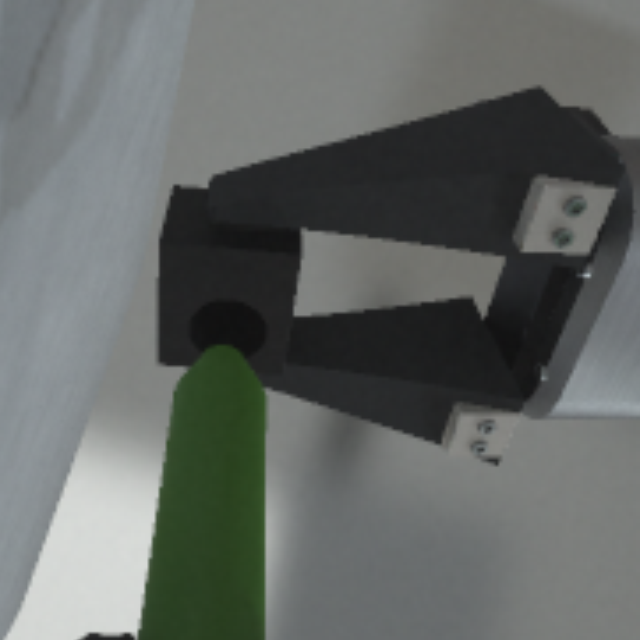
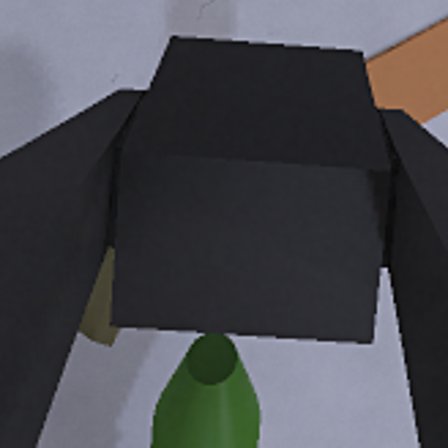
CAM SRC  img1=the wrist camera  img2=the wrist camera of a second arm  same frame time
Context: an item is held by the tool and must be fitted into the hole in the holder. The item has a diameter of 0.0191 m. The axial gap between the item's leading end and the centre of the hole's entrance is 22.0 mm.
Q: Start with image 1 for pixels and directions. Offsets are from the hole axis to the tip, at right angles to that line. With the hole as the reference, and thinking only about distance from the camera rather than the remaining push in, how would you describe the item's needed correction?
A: Further from the camera

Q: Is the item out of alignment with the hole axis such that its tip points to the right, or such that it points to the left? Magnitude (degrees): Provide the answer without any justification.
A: 1 degree left

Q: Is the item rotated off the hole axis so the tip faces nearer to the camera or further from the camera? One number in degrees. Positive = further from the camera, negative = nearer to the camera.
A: 0

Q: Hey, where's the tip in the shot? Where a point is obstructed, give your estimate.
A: (222, 360)

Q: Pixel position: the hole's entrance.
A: (227, 331)

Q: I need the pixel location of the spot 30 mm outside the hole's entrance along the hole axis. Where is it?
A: (219, 420)

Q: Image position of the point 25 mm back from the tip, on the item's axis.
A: (216, 449)

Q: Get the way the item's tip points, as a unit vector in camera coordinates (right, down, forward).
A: [0.03, -0.58, 0.81]

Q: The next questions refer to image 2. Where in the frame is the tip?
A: (212, 357)

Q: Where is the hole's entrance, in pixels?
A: (280, 248)

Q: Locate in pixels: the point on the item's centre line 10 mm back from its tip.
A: (207, 409)

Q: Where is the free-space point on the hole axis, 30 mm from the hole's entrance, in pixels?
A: (265, 404)

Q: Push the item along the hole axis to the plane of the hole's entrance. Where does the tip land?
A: (221, 242)

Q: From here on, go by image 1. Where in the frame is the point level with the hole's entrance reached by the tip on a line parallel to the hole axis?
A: (228, 298)
